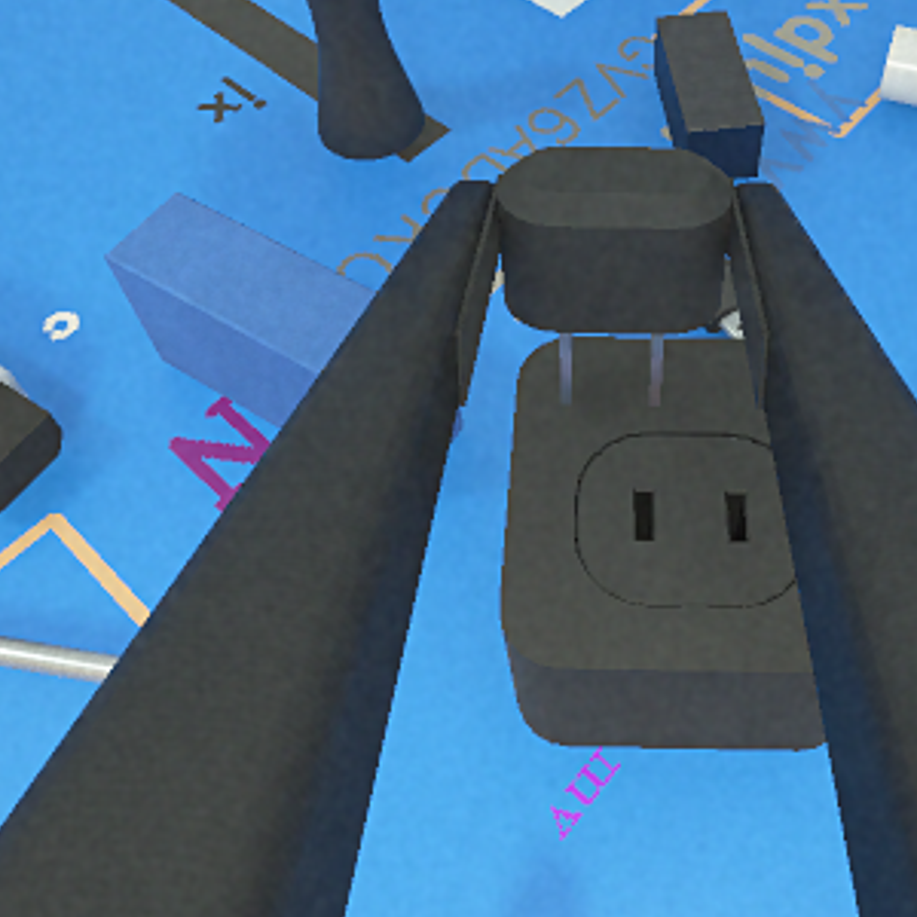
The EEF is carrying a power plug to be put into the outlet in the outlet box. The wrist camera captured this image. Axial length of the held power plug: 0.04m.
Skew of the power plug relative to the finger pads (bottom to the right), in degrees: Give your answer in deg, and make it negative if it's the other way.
-0.7

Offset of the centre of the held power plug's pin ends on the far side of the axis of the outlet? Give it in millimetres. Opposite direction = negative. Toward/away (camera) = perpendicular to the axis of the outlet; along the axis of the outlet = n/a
17.4

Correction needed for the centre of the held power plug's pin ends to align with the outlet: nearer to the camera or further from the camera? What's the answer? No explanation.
nearer

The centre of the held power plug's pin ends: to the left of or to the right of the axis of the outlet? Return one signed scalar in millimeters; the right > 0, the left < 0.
-12.3

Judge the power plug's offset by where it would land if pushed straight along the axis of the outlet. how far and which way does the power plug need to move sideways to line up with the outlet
12.3 mm right

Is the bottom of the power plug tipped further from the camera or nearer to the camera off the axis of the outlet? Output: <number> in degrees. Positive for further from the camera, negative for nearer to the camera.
-10.5

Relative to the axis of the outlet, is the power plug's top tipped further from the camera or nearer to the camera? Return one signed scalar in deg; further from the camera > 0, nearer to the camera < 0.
10.5

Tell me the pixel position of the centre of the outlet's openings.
[690, 515]

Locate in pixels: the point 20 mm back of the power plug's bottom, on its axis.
[612, 290]

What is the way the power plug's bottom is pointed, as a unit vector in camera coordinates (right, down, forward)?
[-0.01, 0.77, 0.63]

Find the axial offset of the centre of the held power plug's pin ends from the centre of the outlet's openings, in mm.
2.3

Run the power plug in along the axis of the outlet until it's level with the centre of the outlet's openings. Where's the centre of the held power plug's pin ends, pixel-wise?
[610, 400]
